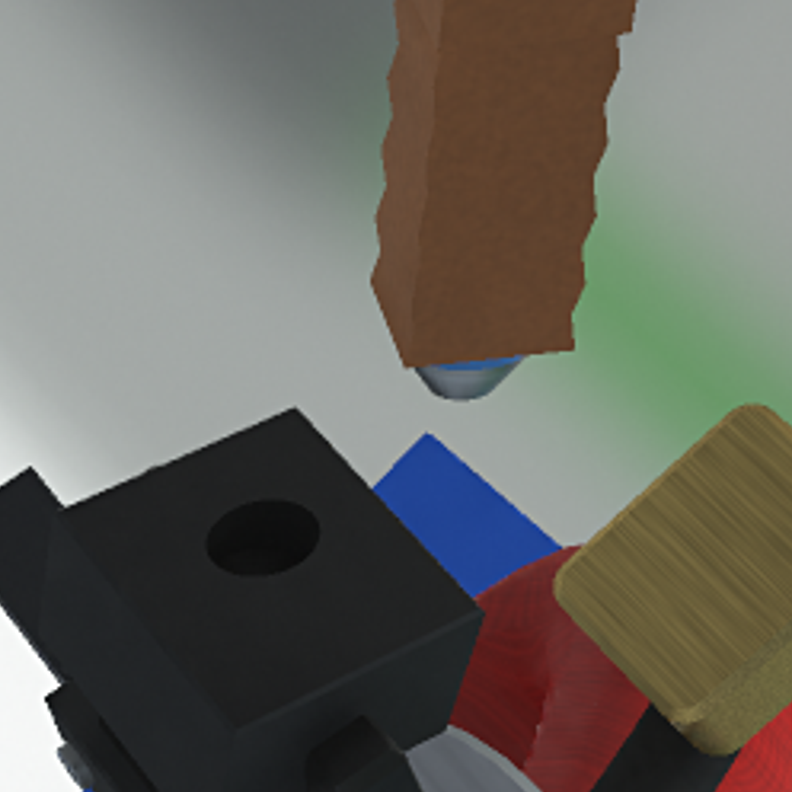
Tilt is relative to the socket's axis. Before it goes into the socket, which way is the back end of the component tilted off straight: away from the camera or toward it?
The back end is tilted 5° away from the camera.

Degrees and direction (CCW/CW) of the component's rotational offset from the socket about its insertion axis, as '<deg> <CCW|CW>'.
25 CW

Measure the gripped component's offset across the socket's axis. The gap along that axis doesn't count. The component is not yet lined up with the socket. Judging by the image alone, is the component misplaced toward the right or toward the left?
Toward the right

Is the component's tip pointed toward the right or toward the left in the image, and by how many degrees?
Toward the right, 7°

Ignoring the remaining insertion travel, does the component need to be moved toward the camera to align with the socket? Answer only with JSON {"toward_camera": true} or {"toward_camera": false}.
{"toward_camera": false}

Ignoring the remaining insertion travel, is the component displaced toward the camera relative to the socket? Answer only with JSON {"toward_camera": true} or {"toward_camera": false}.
{"toward_camera": true}
